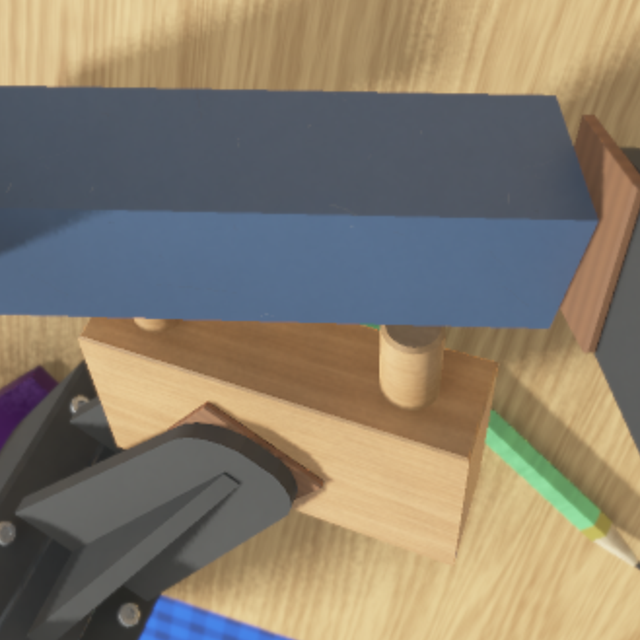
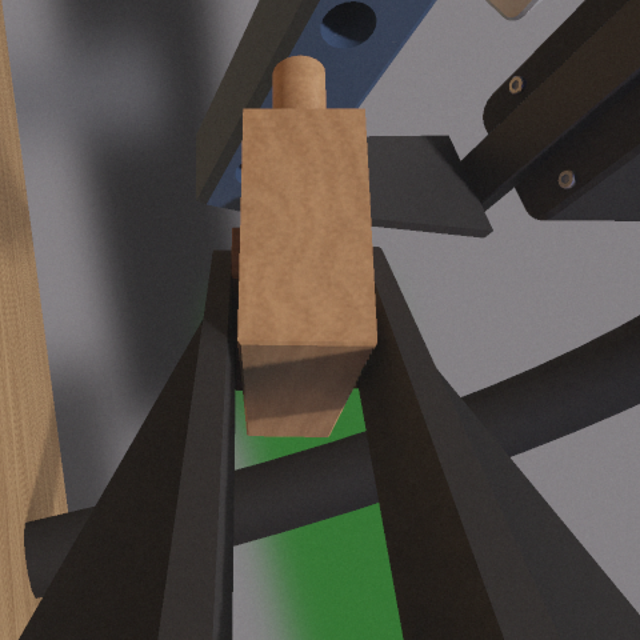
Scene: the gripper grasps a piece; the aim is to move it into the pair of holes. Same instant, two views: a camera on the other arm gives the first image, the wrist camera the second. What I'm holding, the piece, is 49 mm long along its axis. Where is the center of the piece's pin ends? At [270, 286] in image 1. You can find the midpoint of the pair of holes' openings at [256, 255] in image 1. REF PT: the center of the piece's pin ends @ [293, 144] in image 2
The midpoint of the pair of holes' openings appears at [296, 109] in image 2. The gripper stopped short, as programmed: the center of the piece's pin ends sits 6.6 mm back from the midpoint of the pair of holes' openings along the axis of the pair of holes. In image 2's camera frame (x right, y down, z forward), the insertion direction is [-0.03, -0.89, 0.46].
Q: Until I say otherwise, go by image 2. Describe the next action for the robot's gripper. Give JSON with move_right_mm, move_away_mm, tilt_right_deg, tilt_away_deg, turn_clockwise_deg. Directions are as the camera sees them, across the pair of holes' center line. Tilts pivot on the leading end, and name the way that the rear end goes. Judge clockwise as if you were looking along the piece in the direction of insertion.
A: {"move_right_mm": 1.3, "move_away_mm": -2.0, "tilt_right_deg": 4, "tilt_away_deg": -7, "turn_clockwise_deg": 23}
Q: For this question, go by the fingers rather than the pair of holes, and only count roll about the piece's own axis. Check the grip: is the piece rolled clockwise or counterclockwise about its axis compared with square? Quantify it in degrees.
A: 0 degrees
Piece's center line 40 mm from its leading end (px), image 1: [288, 434]
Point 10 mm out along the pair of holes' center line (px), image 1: [252, 302]
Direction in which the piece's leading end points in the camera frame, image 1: [-0.14, -0.66, -0.73]
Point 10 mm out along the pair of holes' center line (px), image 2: [300, 150]
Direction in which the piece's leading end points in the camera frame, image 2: [0.02, -0.94, 0.35]
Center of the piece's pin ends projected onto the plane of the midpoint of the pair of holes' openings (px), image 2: [290, 117]
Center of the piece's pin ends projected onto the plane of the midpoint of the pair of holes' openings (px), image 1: [274, 255]
